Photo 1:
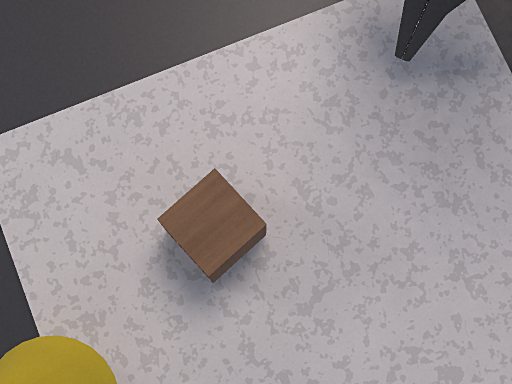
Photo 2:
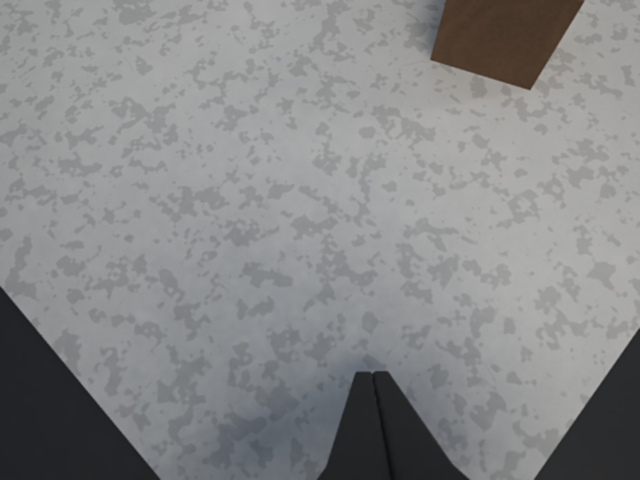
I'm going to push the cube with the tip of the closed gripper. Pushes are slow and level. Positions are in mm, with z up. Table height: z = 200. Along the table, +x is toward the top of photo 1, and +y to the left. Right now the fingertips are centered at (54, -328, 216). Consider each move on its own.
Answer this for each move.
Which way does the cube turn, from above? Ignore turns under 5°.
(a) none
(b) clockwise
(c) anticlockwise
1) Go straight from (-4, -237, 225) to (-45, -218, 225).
c
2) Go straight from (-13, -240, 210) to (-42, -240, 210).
b
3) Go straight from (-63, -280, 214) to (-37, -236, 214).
c
